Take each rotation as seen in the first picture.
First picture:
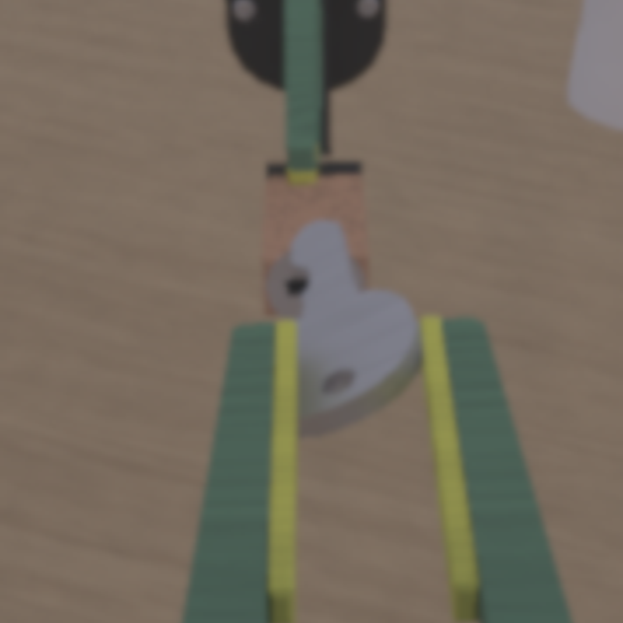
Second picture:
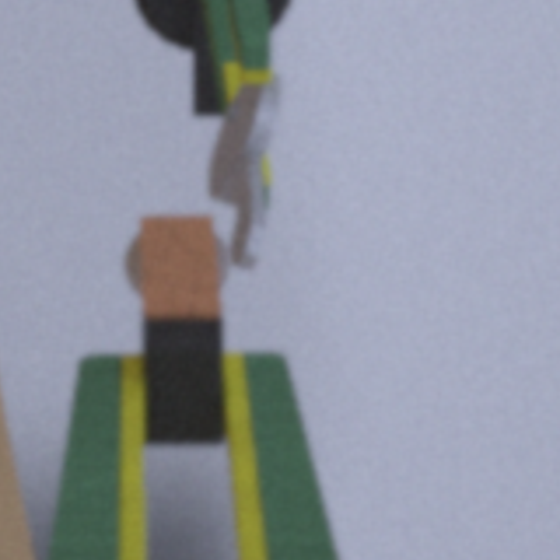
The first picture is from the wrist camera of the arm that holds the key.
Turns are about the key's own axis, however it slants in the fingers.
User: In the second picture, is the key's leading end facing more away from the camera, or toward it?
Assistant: Toward
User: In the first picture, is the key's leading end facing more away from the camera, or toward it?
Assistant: Away
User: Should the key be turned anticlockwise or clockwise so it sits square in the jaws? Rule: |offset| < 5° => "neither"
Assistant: Clockwise
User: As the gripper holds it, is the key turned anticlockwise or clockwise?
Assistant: Anticlockwise
